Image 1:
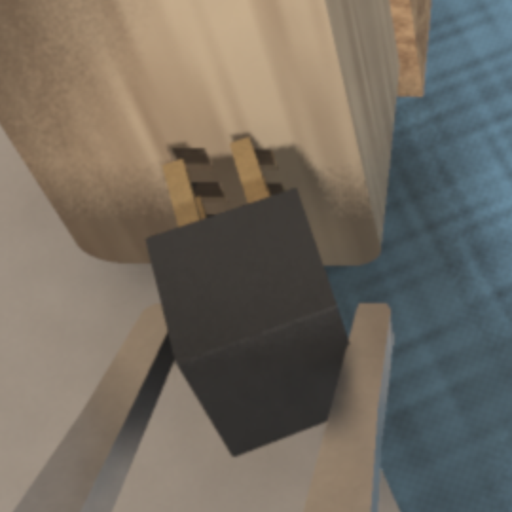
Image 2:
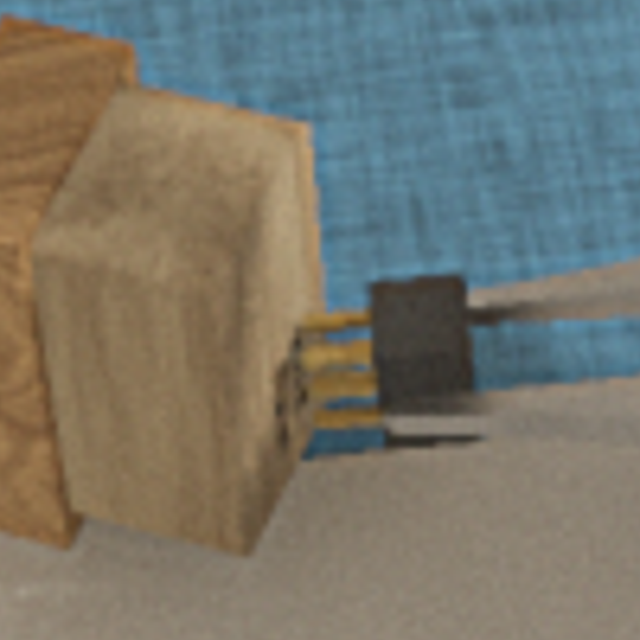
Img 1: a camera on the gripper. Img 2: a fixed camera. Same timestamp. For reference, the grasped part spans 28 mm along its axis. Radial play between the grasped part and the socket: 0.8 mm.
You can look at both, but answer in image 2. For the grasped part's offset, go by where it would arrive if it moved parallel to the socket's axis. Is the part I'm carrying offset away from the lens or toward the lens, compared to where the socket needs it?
It's offset toward the lens.
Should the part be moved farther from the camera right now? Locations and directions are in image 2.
Yes
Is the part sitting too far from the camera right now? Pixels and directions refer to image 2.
No
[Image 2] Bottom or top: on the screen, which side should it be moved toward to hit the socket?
bottom
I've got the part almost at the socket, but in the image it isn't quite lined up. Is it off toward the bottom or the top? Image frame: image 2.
top
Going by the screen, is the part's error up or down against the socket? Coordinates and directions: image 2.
The error is up on the screen.
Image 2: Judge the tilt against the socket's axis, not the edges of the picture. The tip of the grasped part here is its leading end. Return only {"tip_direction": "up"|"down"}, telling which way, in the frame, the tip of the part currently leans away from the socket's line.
{"tip_direction": "down"}
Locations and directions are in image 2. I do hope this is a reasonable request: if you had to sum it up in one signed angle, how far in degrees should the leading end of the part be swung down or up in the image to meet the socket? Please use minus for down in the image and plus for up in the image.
+20°
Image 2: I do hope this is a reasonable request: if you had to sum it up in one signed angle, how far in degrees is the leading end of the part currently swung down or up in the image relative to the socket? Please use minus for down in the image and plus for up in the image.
-20°
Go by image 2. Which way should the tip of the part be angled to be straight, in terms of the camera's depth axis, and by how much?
Away from the camera, 12°
